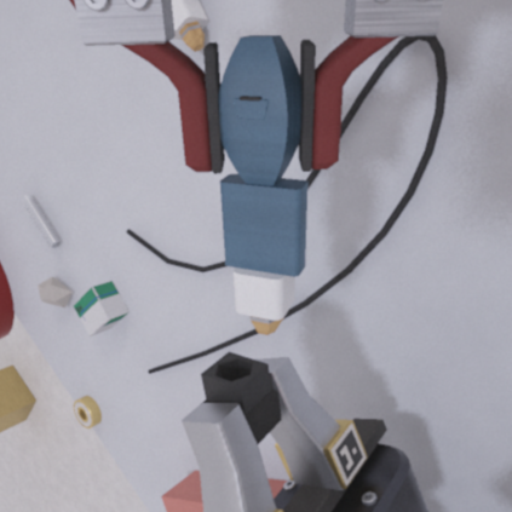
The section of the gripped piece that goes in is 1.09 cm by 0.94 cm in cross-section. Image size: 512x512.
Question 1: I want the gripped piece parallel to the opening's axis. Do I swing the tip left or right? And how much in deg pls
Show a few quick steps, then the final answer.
Tip at (266, 330)
50 mm back along its center line: (263, 159)
If it were straight, that would be at (244, 157)
The difference has a component of 16.9 px right
At about 4.08 px/mm, that's 16.9 / 4.08 = 4.1 mm
Its tail end leans asin(4.1 / 50) = 5° that way, so its tip points left
=> right, 5°

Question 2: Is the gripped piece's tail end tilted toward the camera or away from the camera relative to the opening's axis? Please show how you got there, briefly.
If it were straight, the gripped piece would be seen about 60° from end-on
It's seen about 56° from end-on
Its tail end leans 60 - 56 = 4° toward the camera, so its tip points away from the camera
=> toward

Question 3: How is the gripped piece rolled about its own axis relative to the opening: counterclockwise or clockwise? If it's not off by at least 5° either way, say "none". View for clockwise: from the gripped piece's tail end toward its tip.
counterclockwise

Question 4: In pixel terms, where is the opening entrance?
(234, 368)

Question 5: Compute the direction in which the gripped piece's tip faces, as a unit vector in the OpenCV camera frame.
[0.03, 0.84, 0.54]

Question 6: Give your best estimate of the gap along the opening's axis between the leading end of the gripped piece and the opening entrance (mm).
10.9 mm

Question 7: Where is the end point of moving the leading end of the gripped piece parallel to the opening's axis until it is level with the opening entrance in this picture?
(269, 360)
